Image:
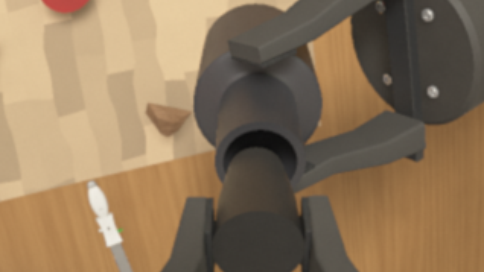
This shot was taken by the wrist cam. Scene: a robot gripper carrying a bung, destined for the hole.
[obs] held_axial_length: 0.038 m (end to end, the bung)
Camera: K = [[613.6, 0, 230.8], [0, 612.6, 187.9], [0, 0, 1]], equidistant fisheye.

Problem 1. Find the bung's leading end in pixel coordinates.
(256,172)
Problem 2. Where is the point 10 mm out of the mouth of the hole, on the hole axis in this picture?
(260,179)
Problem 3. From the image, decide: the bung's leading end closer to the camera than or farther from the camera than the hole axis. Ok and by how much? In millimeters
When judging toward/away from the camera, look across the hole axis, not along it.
1.2 mm farther
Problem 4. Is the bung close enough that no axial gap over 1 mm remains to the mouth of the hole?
No
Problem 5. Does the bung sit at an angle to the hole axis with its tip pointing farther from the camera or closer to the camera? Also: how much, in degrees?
0°
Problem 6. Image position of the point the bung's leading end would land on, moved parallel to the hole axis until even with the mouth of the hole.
(255,166)
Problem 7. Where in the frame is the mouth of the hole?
(260,162)
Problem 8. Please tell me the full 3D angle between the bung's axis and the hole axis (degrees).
0
